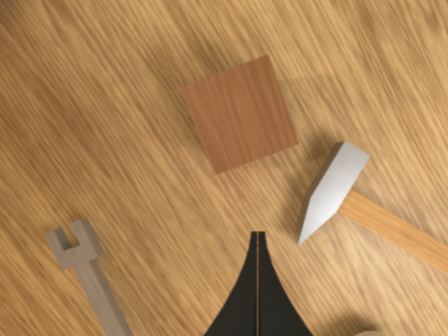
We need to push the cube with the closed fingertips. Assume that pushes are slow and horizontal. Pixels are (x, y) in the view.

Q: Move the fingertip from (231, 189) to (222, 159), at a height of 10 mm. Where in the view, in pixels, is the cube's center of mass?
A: (243, 122)

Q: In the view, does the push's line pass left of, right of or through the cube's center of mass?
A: Left of it

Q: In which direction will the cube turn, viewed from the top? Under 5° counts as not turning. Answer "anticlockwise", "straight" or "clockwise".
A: clockwise
